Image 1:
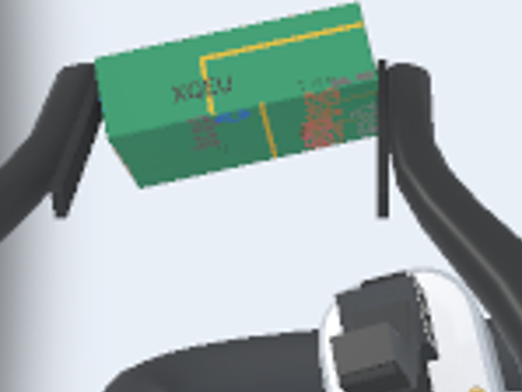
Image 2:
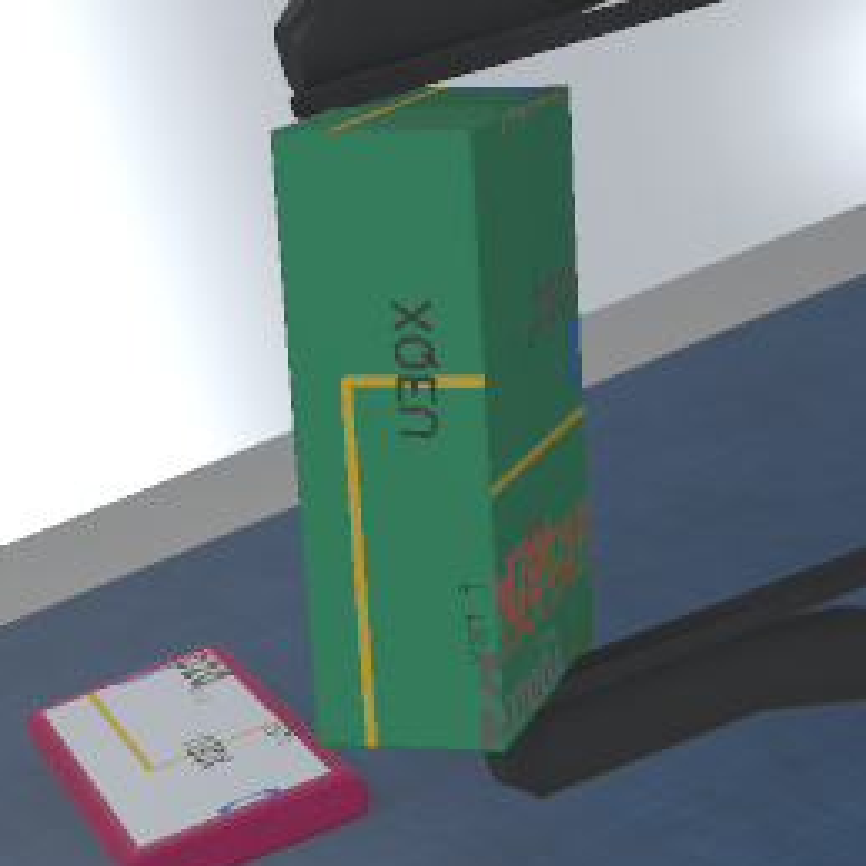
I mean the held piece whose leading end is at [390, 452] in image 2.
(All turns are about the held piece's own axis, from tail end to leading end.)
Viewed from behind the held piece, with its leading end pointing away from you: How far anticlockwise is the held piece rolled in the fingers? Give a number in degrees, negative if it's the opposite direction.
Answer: 13

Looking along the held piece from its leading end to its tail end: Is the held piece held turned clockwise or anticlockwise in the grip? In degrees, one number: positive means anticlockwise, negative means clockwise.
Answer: -13
